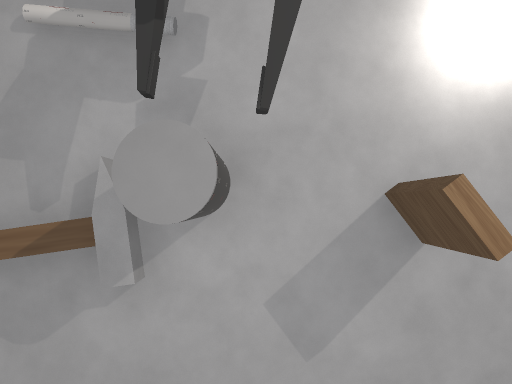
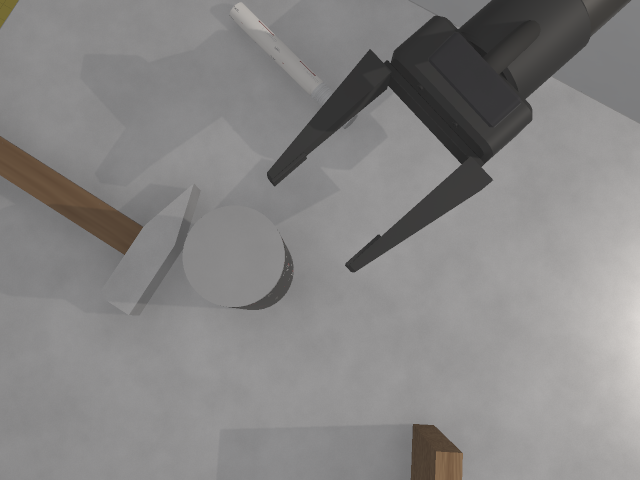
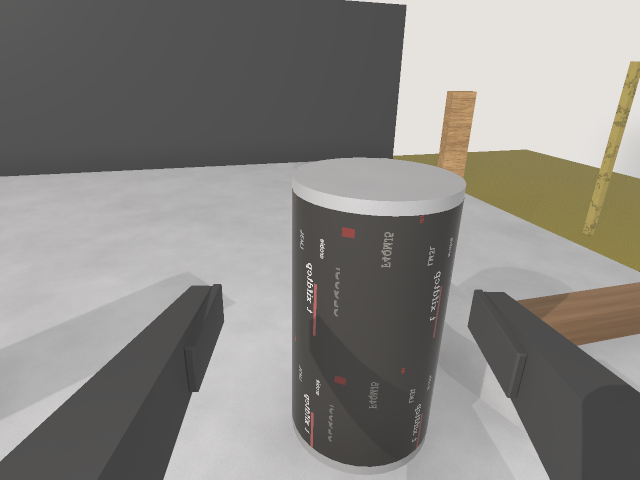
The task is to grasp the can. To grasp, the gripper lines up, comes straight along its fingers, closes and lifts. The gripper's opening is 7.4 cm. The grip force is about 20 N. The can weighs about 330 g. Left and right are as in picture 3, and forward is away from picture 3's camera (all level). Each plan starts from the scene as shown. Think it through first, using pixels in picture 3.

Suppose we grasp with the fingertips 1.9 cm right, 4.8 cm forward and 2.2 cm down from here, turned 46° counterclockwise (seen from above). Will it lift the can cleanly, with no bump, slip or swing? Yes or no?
Open fingertips: [323, 327] and [428, 265]
Their height above the table: 7.3 cm
Way in: clear.
The fingers overlap it by 2.6 cm from their tips.
Width at the pads: 6.3 cm
Once gripped, the pads press on it about 15° from head-on.
Weight: about 330 g
Center of mass: [366, 310]
The pads can hold that.
Answer: Yes

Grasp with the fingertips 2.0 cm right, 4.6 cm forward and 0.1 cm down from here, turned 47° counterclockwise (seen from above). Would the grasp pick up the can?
Open fingertips: [328, 279] and [435, 226]
Their height above the table: 9.4 cm
Way in: clear.
The fingers overlap it by 2.4 cm from their tips.
Width at the pads: 6.2 cm
Once gripped, the pads press on it about 20° from head-on.
Weight: about 330 g
Center of mass: [366, 310]
The pads can hold that.
Answer: Yes.
